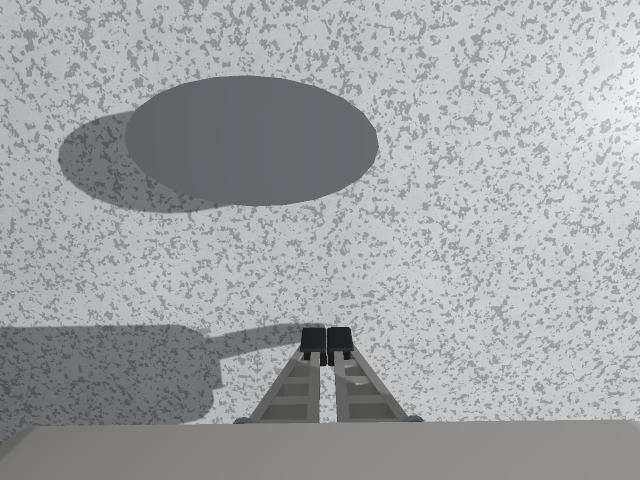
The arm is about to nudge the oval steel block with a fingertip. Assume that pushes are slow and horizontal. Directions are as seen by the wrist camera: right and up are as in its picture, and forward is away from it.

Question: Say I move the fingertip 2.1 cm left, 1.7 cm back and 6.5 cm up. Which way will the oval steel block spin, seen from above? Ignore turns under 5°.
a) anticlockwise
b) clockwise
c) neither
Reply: c

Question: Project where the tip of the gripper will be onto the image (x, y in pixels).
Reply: [267, 164]

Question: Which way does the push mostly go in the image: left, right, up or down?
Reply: up

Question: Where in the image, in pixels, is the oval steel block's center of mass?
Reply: [259, 145]

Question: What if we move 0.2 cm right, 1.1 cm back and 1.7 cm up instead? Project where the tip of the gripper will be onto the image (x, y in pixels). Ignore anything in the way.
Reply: [333, 298]

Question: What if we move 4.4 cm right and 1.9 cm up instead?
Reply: [434, 287]

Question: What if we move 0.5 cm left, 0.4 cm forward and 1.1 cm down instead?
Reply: [314, 359]
